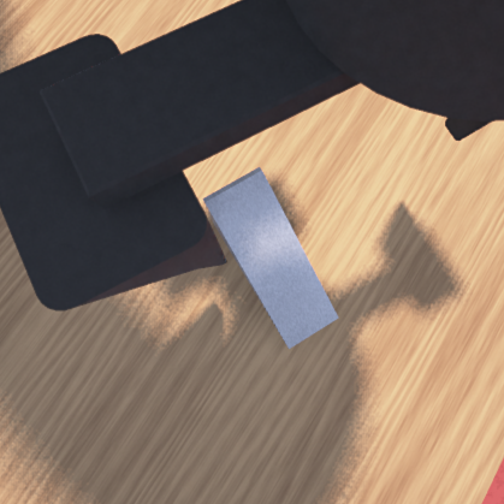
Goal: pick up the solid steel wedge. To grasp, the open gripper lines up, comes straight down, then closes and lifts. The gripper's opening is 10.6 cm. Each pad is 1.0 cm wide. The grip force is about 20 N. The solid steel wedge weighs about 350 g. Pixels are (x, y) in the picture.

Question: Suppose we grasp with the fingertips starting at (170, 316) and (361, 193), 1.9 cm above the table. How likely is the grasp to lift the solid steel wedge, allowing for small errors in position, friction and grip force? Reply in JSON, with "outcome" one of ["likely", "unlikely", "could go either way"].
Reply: {"outcome": "likely"}
